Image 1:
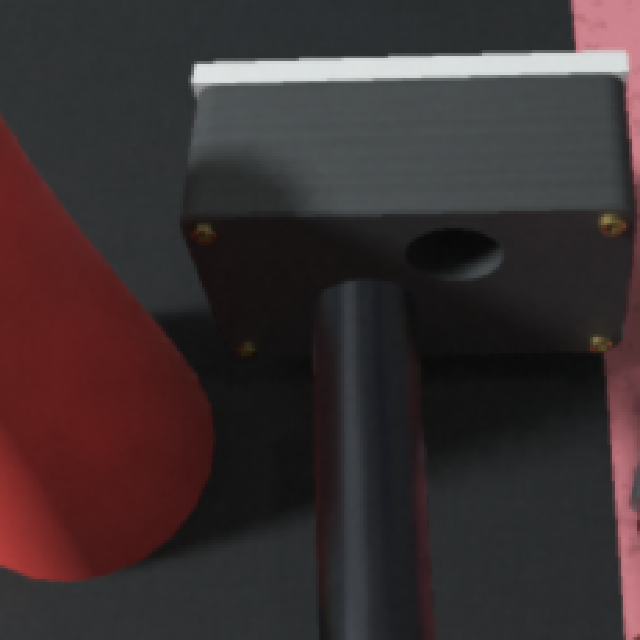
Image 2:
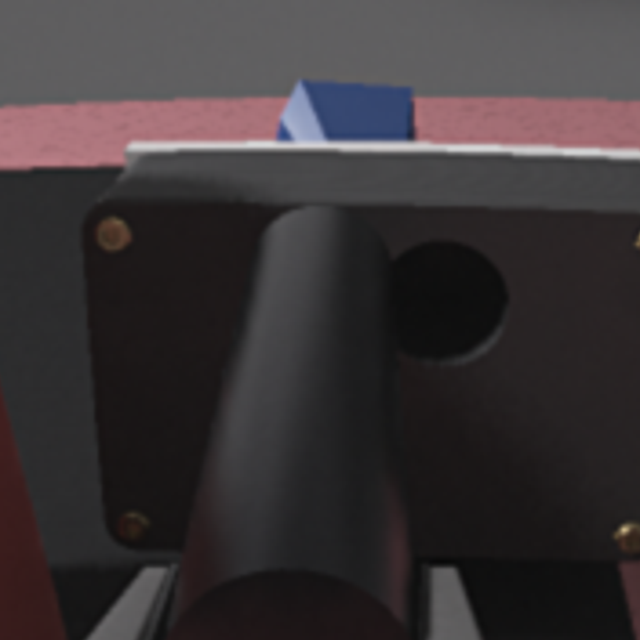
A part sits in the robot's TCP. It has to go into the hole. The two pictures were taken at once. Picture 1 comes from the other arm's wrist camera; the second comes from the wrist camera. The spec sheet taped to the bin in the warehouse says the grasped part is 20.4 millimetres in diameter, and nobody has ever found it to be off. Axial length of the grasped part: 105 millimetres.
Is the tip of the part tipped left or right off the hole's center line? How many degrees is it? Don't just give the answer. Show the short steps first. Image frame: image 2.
Tip at (321, 274)
50 mm back along its center line: (309, 409)
If it were straight, that would be at (280, 408)
The difference has a component of 29.1 px right
At about 9.04 px/mm, that's 29.1 / 9.04 = 3.2 mm
Its rear end leans asin(3.2 / 50) = 4° that way, so its tip points left
=> Left, 4°
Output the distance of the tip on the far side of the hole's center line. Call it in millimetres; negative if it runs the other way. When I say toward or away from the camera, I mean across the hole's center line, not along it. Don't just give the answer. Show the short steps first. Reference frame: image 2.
Image 2: tip at (321, 274), hole at (441, 304)
Image 1: tip at (364, 306), hole at (453, 255)
Let g be the gap along the axis, d the offset away from image 2's camera, and s the offset to the right in image 2
s ≈ -18.3 mm
In image 2 it looks -3.5 mm out along the axis: 0.31 g + 0.94 d + 0.12 s = -3.5
In image 1 it looks 10.1 mm out along the axis: 0.85 g + 0.53 d + 0.06 s = 10.1
Solving: g = 17.7 mm, d = -7.2 mm
=> -7.2
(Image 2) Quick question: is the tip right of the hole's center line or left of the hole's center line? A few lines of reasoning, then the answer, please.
Tip at (321, 274), hole at (441, 304)
Gap along the axis ≈ 17.7 mm
Pushed straight in, it lands at (331, 240)
Its miss has a component of 119.6 px left
Scale that way ≈ 6.52 px/mm
Offset = 119.6 / 6.52 = 18.3 mm
=> Left
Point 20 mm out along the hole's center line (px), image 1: (453, 339)
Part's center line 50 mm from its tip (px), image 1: (373, 547)
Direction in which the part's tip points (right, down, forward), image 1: [-0.06, -0.79, 0.61]
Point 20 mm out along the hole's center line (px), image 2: (439, 348)
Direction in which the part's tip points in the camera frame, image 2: [-0.06, -0.48, 0.87]
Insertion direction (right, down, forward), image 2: [0.00, -0.48, 0.88]
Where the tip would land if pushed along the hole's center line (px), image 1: (368, 231)
